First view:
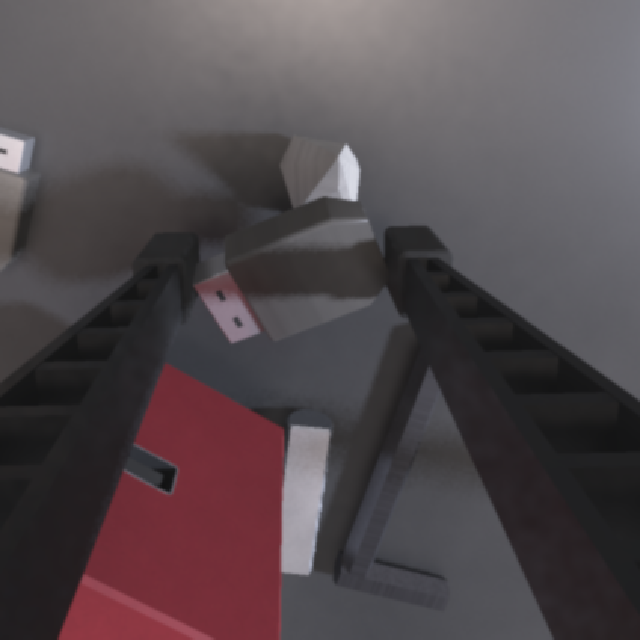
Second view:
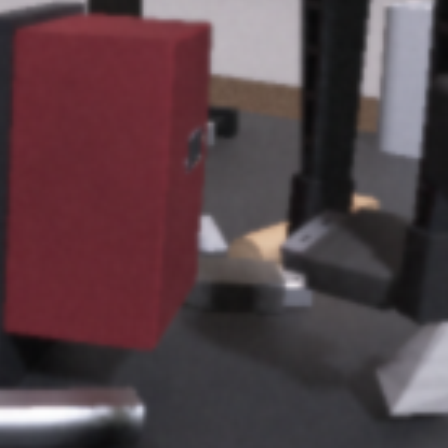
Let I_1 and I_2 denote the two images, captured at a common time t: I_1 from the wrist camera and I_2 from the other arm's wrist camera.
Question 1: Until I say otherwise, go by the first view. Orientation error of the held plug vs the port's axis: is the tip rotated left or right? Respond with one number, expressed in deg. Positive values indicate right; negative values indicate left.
-34.5

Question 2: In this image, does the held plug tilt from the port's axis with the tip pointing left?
yes

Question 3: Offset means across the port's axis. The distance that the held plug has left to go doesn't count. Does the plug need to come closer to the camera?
Yes.

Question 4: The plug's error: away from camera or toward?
Away from the camera.

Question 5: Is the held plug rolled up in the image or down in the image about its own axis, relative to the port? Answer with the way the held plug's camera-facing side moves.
down
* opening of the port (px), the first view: (130,457)
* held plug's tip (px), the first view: (212,304)
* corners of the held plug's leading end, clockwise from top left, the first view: (192,264), (230,322), (231,344), (191,285)
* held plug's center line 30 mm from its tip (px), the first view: (350,250)
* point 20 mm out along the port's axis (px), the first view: (184,375)
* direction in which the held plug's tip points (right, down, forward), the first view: [-0.92, 0.37, 0.14]
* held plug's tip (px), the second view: (304,239)
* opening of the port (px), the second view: (194,149)
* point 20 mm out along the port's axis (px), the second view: (283,156)
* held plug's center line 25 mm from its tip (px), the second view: (395,262)
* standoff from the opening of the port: 26 mm
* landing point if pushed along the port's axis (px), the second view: (190,228)
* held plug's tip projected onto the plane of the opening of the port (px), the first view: (149,401)
